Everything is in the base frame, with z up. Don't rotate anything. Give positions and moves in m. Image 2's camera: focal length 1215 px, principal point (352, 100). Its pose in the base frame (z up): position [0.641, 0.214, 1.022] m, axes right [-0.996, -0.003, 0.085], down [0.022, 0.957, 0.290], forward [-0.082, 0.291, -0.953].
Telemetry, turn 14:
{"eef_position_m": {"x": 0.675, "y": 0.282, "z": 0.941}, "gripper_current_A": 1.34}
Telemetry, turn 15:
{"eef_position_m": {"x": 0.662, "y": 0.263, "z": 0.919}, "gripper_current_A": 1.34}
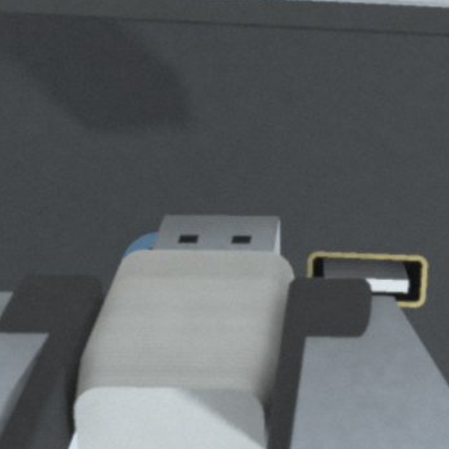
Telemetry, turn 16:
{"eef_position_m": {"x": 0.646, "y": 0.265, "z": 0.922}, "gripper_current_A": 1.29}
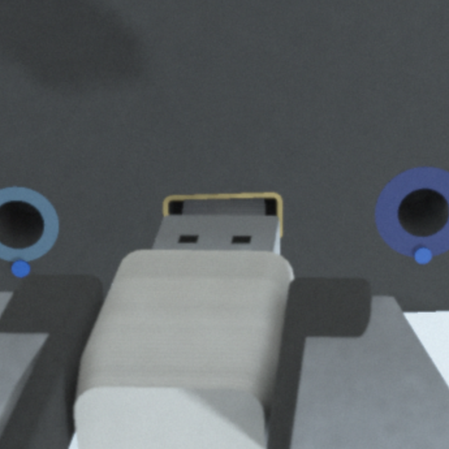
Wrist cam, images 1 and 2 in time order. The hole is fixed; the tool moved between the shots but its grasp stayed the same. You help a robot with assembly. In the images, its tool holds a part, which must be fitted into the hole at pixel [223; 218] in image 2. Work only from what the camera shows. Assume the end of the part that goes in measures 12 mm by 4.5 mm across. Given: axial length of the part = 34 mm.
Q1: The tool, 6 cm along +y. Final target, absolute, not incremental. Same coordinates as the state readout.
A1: {"x": 0.646, "y": 0.325, "z": 0.922}
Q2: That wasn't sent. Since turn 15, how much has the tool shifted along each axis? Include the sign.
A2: {"x": -0.016, "y": 0.002, "z": 0.003}
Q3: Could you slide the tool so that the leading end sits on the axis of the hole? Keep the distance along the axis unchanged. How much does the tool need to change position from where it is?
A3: {"x": 0.000, "y": 0.004, "z": 0.000}
